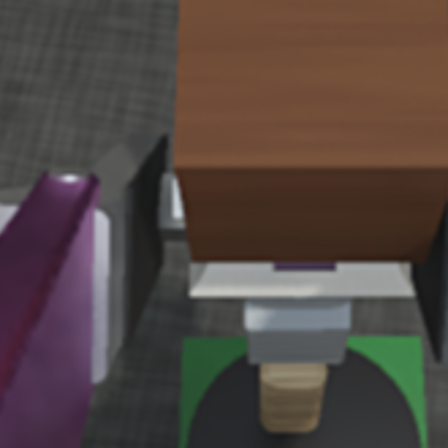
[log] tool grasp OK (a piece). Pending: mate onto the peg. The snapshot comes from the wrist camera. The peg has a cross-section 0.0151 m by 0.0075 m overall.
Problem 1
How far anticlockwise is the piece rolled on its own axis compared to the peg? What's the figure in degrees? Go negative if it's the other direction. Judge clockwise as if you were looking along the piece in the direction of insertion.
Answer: 0.0
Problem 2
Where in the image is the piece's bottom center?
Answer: (295, 335)
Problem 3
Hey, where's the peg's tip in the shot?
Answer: (293, 369)
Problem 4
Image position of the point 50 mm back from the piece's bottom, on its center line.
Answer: (300, 251)
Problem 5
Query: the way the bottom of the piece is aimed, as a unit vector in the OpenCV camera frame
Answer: [-0.02, 0.39, 0.92]
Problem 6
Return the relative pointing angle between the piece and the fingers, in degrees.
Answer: 35.8°
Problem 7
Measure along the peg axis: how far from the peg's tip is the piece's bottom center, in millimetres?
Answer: Hard to tell when looking along the axis: probably 20 to 47 mm. A side view would settle it.
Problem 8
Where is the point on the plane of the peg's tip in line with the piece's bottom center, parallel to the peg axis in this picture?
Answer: (292, 368)
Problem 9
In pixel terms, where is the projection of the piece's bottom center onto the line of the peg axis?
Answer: (296, 336)
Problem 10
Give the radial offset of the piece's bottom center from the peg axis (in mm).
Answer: 0.2 mm
